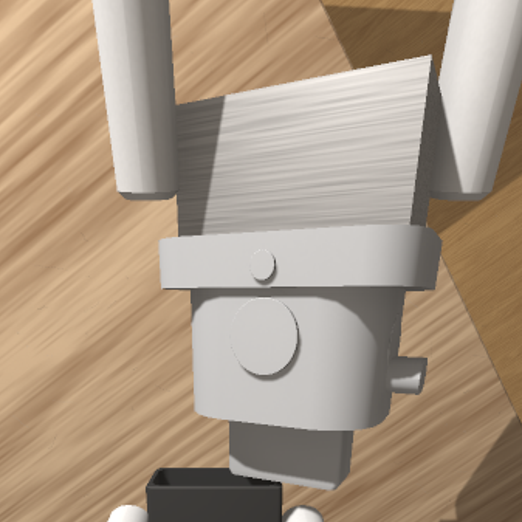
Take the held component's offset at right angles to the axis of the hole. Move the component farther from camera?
Yes
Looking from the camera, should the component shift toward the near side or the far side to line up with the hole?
Far side
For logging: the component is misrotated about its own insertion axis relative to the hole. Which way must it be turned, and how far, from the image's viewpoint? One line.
counterclockwise 26.2 degrees
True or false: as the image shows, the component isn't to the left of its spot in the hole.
True
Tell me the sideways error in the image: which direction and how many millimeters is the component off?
Right, 19.9 mm
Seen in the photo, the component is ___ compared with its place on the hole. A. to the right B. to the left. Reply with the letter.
A
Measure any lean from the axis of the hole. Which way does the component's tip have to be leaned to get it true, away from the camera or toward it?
Toward
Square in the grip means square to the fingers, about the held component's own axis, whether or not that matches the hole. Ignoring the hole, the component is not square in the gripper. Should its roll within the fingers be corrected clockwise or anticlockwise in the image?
Anticlockwise
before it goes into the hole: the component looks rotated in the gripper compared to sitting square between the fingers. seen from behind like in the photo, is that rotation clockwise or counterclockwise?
clockwise
